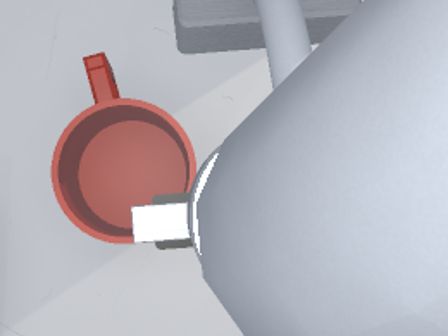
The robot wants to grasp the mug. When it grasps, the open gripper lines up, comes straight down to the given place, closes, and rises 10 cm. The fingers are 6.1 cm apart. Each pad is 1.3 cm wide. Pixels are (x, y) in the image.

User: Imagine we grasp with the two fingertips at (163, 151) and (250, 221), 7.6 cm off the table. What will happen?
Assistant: It's held firmly, and lifts cleanly.
